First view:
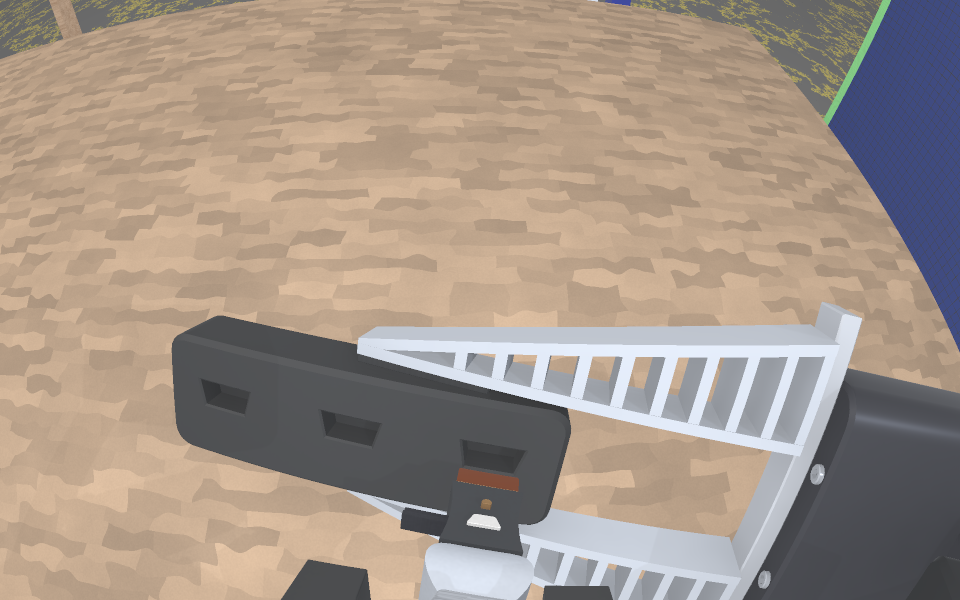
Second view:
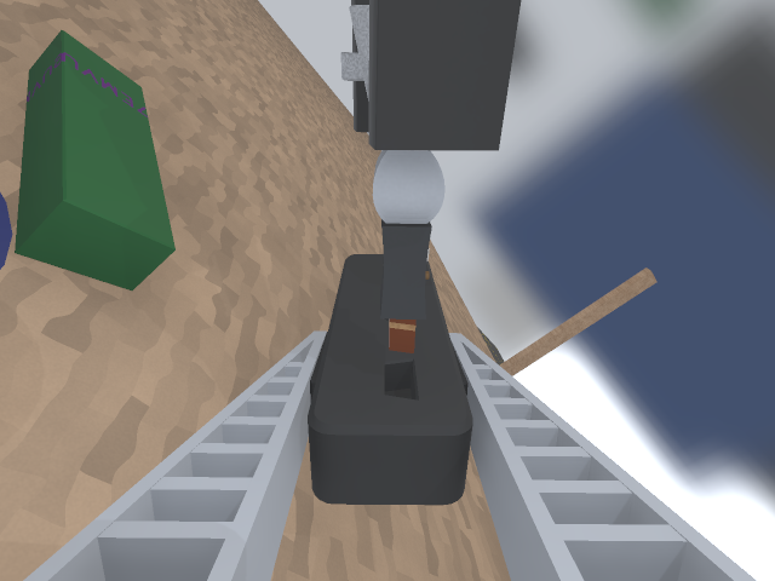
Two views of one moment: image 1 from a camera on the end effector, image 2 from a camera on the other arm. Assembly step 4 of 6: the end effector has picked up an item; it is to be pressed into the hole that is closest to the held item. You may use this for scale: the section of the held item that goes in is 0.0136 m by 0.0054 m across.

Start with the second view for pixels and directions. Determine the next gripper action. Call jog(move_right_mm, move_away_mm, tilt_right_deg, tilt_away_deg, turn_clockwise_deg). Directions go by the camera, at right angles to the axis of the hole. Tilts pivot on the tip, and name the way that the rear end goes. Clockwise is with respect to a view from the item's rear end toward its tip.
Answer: jog(0.1, -0.3, 0, 0, 0)
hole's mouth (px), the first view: [491, 459]
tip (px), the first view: [487, 482]
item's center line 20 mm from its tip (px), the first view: [480, 536]
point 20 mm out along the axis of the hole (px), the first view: [485, 506]
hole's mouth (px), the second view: [399, 377]
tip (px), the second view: [400, 338]
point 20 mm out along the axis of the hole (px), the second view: [402, 300]
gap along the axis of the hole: 10.4 mm
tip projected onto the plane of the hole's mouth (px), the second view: [398, 376]
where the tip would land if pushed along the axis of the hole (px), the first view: [489, 459]
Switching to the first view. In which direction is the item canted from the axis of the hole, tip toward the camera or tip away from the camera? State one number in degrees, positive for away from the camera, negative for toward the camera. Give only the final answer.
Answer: 0
